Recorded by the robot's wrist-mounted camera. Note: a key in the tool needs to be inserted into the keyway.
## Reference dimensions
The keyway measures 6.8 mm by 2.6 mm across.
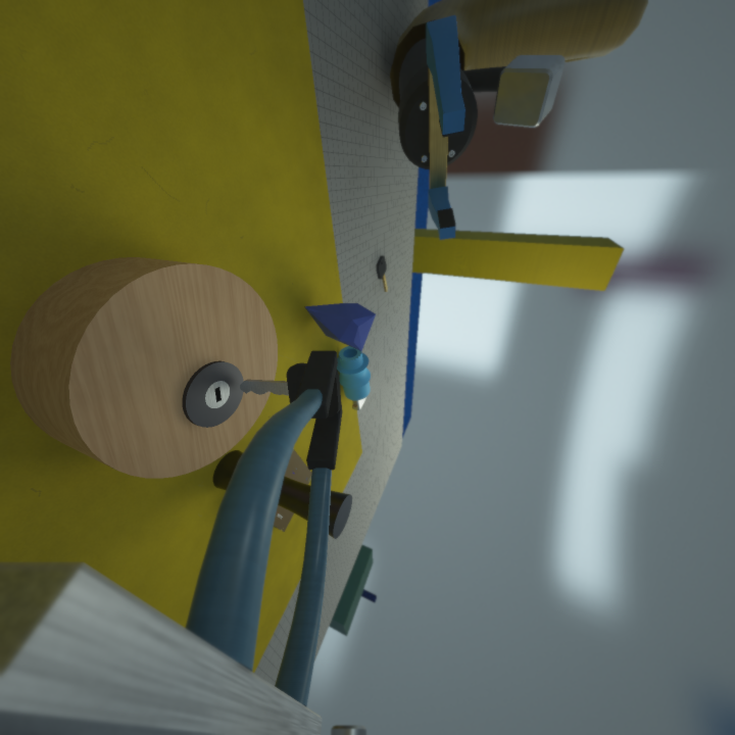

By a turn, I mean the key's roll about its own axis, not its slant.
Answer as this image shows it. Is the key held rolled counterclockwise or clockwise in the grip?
Clockwise

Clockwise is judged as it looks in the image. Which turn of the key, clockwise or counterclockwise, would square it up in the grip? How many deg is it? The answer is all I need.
Counterclockwise, 20°

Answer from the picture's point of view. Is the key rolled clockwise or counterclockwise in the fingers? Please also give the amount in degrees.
Clockwise, 20°

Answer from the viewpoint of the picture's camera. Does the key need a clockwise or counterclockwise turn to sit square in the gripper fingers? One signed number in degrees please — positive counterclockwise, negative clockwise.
20
